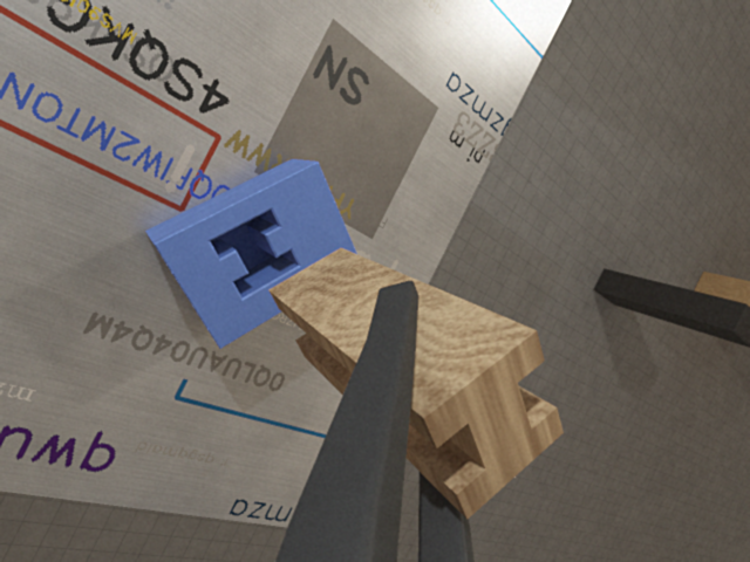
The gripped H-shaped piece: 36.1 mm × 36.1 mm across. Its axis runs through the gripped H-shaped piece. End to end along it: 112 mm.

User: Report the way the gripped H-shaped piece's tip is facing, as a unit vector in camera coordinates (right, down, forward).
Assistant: [-0.50, -0.23, 0.83]
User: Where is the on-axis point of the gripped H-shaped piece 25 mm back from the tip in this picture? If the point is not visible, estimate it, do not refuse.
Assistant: [347, 320]
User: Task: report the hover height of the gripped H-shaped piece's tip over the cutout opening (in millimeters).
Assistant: 79
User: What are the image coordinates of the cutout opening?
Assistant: [257, 254]
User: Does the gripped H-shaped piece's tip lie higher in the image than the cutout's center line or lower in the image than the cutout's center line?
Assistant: Lower
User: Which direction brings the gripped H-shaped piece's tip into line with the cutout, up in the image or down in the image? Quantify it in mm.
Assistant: 7 mm up
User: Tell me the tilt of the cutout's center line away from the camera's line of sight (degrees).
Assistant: 20
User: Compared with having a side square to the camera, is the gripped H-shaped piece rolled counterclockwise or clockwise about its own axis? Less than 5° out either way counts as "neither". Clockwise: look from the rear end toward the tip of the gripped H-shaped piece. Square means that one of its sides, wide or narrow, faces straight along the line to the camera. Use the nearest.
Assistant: Clockwise
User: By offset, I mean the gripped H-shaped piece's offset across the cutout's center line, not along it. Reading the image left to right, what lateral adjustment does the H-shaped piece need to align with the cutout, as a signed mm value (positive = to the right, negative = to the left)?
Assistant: -6 mm
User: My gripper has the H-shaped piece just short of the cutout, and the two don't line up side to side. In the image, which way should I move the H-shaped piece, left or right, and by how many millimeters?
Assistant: Left, 6 mm
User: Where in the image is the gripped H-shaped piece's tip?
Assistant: [322, 302]
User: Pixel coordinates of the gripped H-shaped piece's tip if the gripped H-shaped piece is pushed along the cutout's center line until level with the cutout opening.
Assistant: [267, 264]
